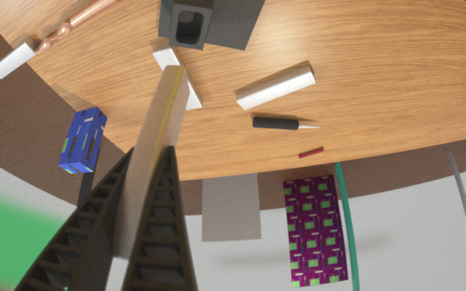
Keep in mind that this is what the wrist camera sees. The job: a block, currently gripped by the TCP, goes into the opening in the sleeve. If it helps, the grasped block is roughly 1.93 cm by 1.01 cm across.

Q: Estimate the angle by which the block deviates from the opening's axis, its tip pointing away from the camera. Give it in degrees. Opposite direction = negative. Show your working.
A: If it were straight, the block would be seen about 45° from end-on
It's seen about 45° from end-on
Its tail end leans 45 - 45 = 0°
So: 0
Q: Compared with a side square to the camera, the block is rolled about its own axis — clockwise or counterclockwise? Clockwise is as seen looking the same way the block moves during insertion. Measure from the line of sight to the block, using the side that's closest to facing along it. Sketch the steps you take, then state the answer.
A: Across its tip, its midline runs from (169, 79) to (186, 79)
Square to the camera, that would run from (169, 76) to (186, 82)
So it's rolled about 23° counterclockwise
So: counterclockwise
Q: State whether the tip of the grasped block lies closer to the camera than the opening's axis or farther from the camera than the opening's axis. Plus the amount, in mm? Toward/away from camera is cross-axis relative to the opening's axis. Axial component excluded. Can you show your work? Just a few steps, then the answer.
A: Tip at (178, 79), opening at (189, 28)
Gap along the axis ≈ 42.6 mm
Pushed straight in, it lands at (187, 31)
Its miss has a component of 3.6 px farther from the camera
Scale that way ≈ 1.35 px/mm
Offset = 3.6 / 1.35 = 2.7 mm
So: 2.7 mm farther
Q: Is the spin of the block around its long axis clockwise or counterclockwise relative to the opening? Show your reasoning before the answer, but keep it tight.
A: Across its tip, its midline runs from (169, 79) to (186, 79)
Matched to the opening, that would run from (169, 77) to (186, 81)
So it's rolled about 15° counterclockwise
So: counterclockwise
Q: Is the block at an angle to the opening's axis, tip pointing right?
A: yes
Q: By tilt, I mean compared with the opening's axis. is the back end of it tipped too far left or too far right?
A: left
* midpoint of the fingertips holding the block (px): (154, 153)
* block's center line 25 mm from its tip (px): (165, 119)
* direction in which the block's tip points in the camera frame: [0.08, -0.84, 0.53]
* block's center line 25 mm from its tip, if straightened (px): (171, 121)
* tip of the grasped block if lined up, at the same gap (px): (180, 75)
